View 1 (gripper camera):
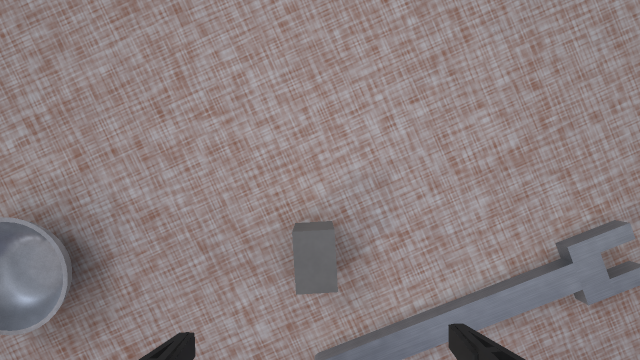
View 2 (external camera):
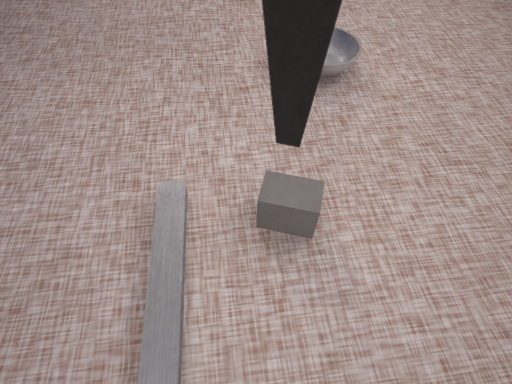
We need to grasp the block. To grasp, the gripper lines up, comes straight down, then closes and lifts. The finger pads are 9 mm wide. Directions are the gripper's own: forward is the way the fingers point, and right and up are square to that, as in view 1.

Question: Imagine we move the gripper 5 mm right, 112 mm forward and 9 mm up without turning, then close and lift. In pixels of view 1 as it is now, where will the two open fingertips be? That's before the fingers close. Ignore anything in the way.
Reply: [260, 244] and [391, 240]

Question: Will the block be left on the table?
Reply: No

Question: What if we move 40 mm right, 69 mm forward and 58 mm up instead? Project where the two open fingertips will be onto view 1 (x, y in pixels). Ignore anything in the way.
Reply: [307, 174] and [469, 169]

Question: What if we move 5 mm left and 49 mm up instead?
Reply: [174, 209] and [431, 201]

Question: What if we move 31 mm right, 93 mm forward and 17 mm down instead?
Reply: [298, 290] and [440, 286]

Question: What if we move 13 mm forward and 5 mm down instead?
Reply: [207, 339] and [435, 332]

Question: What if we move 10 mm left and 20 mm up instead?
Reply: [163, 291] and [418, 283]

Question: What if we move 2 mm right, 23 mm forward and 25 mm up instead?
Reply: [217, 257] and [431, 250]
